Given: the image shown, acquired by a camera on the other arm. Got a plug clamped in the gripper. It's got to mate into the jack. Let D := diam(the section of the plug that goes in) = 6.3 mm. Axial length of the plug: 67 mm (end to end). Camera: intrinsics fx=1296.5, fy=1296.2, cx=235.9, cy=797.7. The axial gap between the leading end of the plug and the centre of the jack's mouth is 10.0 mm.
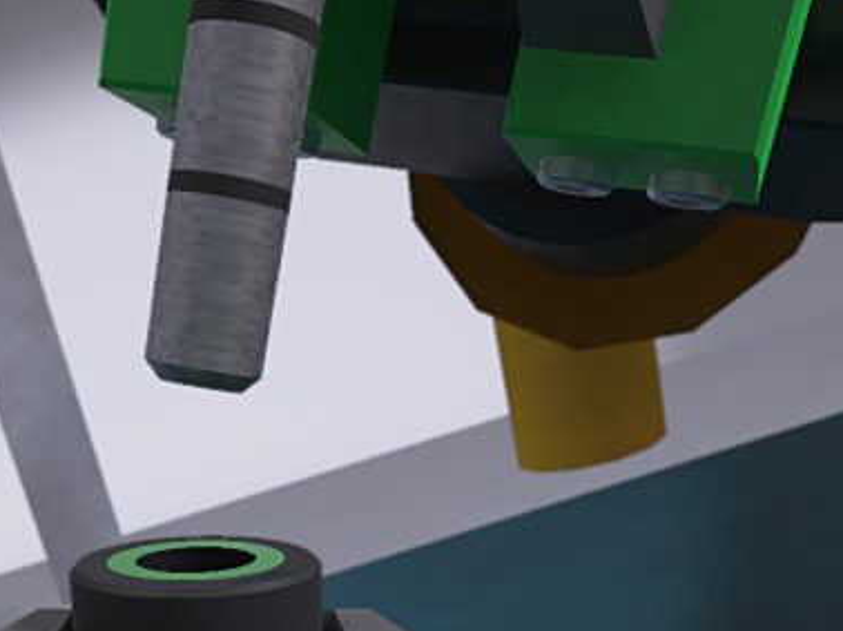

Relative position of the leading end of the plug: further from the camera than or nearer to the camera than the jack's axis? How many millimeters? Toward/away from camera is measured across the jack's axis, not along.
Nearer, 3.1 mm
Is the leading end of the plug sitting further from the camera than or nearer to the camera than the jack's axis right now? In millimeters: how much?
Nearer, 3.1 mm
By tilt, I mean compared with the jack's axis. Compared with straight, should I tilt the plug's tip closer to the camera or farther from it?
Farther from the camera.
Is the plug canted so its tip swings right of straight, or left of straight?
Left
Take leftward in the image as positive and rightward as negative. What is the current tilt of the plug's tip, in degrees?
11°
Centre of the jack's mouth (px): (195,560)
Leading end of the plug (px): (200,386)
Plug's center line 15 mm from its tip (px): (247,73)
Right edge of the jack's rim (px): (256,558)
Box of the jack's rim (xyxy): [134, 547, 256, 574]
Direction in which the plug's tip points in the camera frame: [-0.16, 0.93, 0.32]
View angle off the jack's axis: 78°
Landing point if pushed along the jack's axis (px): (206,571)
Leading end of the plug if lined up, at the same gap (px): (188,381)
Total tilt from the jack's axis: 12°
